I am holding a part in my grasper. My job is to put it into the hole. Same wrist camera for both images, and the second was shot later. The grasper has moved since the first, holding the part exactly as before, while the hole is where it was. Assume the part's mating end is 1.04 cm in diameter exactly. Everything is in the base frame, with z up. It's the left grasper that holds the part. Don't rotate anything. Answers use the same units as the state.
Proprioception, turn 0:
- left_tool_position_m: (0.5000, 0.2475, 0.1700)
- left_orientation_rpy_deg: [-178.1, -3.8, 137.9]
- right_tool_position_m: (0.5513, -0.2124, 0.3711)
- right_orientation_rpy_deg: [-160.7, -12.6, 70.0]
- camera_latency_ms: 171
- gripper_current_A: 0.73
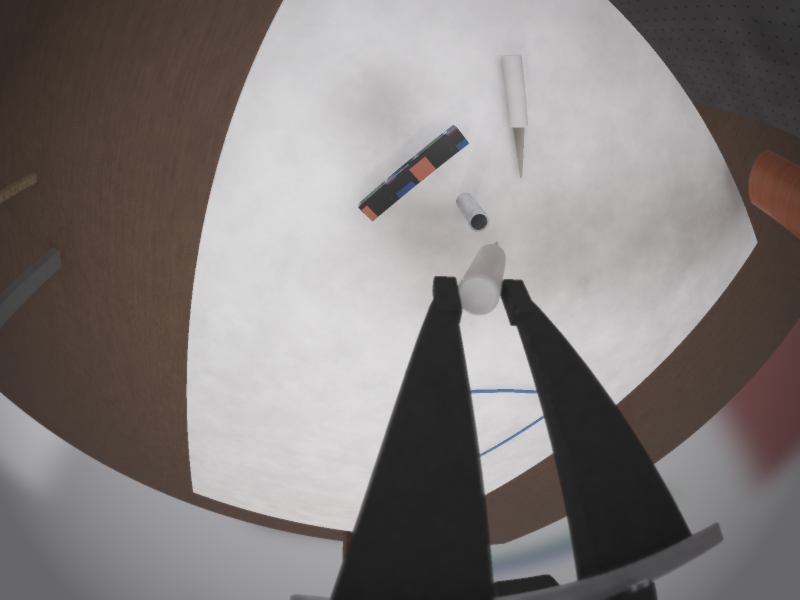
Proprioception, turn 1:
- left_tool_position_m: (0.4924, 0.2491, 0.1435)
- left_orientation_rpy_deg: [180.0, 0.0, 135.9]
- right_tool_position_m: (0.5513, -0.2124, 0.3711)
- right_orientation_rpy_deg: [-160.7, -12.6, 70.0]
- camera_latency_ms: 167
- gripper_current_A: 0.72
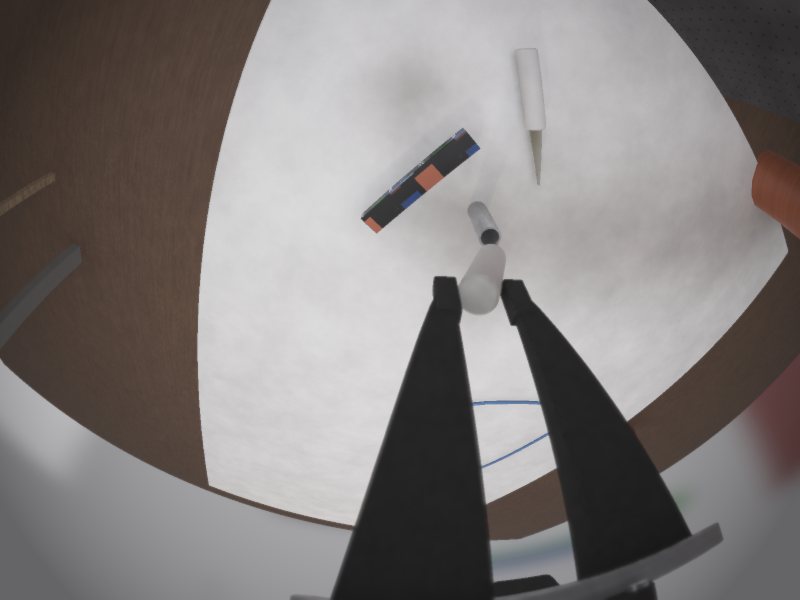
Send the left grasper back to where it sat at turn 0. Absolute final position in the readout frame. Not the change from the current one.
(0.5000, 0.2475, 0.1700)
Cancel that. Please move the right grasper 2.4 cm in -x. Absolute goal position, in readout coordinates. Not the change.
(0.5273, -0.2124, 0.3711)
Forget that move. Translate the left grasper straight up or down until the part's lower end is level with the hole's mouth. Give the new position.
(0.4924, 0.2491, 0.1356)
